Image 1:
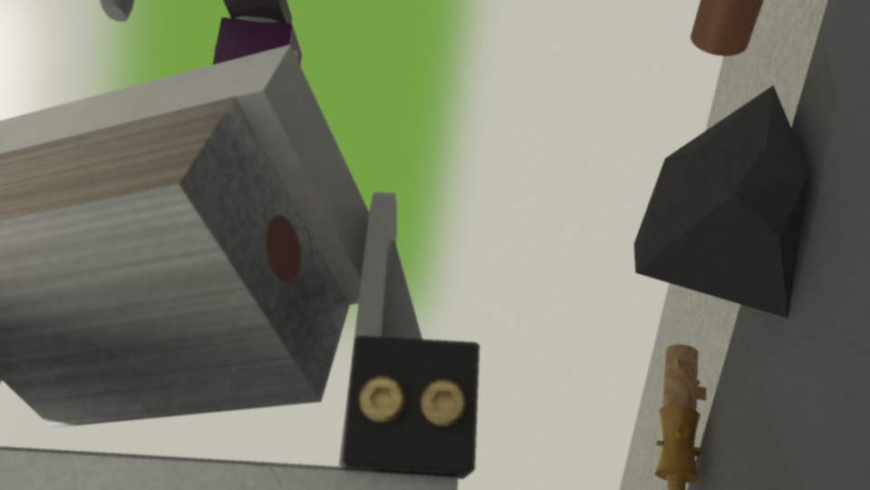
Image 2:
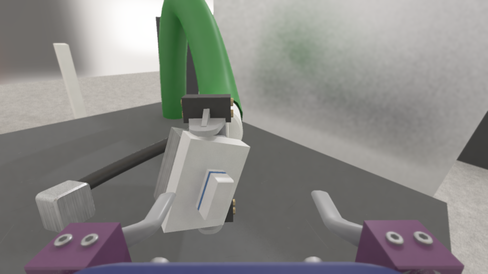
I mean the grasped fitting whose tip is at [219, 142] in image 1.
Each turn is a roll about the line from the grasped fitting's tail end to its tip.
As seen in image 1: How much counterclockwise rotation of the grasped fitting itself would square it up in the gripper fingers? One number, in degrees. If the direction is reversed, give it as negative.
-19
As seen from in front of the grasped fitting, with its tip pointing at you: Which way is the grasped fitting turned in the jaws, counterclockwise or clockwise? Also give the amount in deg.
19 degrees clockwise
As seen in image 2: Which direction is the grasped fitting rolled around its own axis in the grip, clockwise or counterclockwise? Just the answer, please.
Clockwise
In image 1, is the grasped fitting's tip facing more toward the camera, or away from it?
Away
